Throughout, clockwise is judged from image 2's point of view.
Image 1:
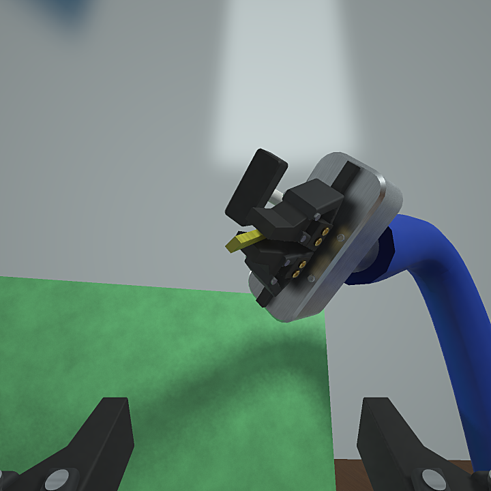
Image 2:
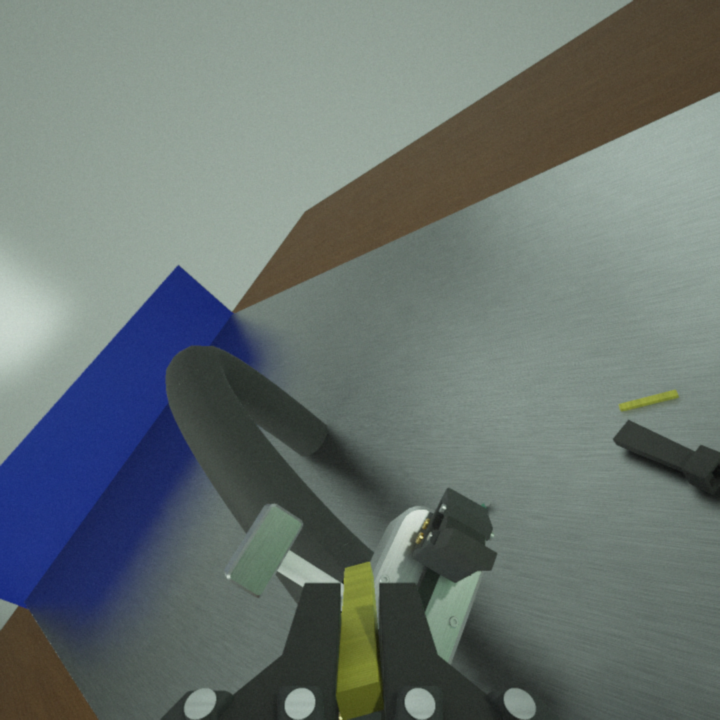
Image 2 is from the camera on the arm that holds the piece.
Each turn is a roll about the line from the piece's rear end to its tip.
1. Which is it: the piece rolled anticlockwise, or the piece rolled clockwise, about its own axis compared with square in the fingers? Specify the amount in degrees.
Anticlockwise, 14.4°

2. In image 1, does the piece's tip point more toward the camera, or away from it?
Toward

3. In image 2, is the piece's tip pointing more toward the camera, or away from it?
Away
